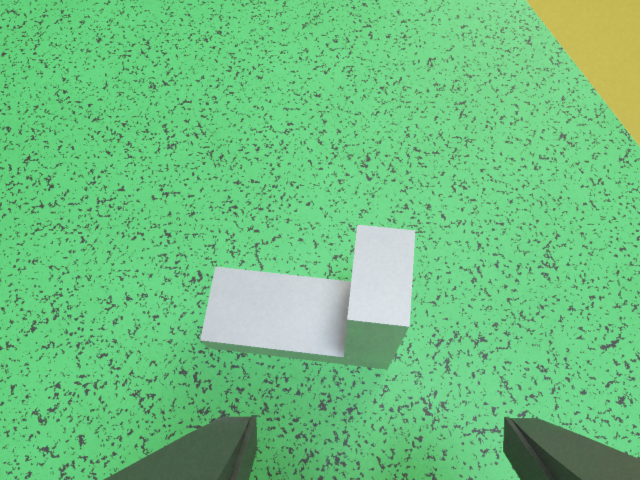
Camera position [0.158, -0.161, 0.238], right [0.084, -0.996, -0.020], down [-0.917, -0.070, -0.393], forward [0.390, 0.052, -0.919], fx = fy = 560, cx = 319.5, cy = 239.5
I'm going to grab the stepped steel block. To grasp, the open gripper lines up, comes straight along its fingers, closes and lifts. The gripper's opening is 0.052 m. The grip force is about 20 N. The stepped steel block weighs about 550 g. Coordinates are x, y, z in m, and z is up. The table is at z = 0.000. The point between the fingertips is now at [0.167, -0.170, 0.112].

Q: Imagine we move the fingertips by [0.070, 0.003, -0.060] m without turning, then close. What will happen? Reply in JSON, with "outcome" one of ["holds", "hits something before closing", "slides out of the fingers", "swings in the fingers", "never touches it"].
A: {"outcome": "holds"}

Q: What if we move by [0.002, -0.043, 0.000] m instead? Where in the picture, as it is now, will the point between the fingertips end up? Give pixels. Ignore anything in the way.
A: [587, 439]

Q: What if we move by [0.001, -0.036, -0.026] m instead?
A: [515, 450]

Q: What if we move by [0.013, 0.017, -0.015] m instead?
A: [307, 377]

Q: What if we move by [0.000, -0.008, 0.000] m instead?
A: [419, 436]

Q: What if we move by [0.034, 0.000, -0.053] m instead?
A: [372, 333]
